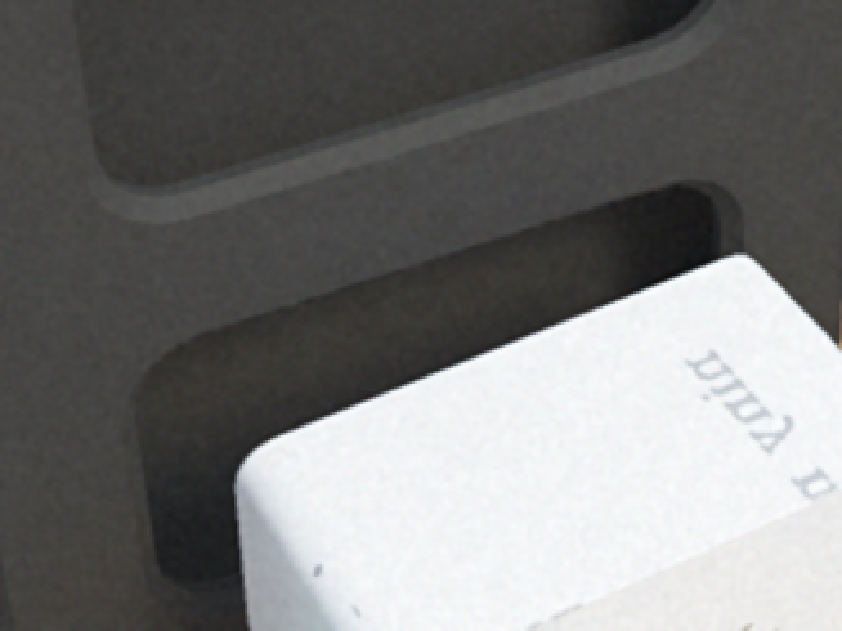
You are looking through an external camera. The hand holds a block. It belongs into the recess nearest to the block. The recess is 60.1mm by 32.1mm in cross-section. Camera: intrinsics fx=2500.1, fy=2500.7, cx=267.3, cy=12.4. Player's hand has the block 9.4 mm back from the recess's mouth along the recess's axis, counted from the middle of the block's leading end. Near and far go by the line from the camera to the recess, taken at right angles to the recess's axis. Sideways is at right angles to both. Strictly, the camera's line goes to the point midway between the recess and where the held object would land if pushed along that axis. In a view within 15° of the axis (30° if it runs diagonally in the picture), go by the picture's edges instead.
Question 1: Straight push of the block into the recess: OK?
Not yet. Swing the block's rear end 2° left and 5° closer to the camera, pivoting on its leading end. Then guide it straight in.
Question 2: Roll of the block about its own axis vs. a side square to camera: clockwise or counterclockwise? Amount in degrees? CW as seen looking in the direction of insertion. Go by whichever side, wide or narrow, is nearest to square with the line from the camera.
clockwise, 25°
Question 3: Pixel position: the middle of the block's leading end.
(506, 446)
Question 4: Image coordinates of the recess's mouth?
(448, 400)
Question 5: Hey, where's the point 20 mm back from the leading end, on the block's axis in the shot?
(623, 597)
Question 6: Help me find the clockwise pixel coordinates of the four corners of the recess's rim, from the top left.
(131, 370), (730, 177), (724, 426), (169, 622)
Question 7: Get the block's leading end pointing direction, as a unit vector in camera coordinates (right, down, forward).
[-0.43, -0.52, 0.73]
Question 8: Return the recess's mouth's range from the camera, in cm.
24.1 cm
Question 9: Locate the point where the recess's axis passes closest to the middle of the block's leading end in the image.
(492, 464)
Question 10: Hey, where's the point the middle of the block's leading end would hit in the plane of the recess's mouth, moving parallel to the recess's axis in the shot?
(462, 383)
